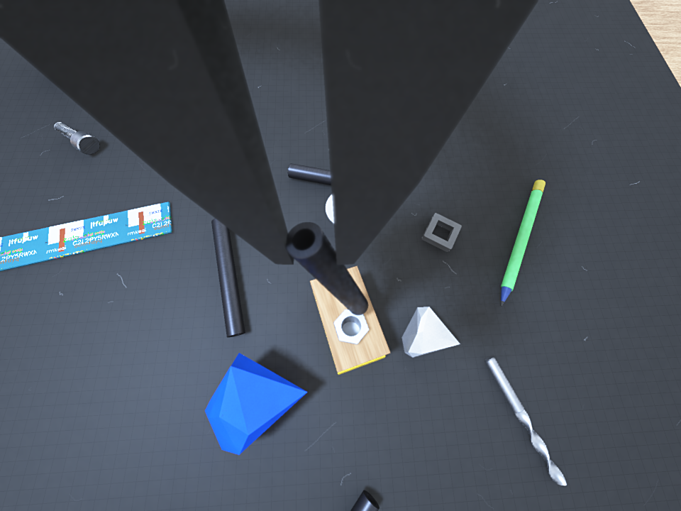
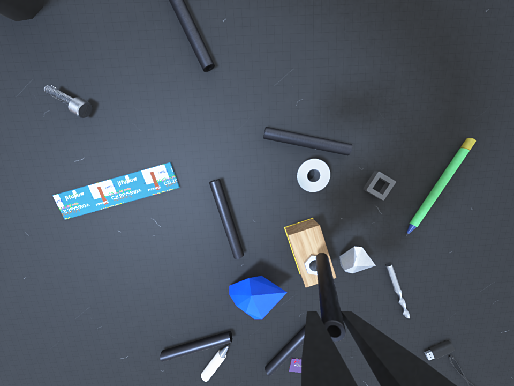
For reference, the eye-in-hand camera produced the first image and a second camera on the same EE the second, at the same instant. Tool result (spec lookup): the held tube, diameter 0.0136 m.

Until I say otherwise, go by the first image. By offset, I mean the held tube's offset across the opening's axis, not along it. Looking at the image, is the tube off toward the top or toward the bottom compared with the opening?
It's off toward the top of the image.
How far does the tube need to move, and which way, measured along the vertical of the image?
12 mm toward the bottom
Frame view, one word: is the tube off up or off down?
up
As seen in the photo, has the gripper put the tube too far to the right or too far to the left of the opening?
It has put it too far to the right.
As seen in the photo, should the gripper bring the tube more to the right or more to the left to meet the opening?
It should bring it more to the left.
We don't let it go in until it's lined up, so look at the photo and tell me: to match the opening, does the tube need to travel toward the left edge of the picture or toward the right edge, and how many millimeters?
Toward the left edge, 5 mm
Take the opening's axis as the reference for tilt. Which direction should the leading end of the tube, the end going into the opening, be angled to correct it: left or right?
left
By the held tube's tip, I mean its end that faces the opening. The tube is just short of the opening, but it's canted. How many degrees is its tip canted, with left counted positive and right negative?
-13°
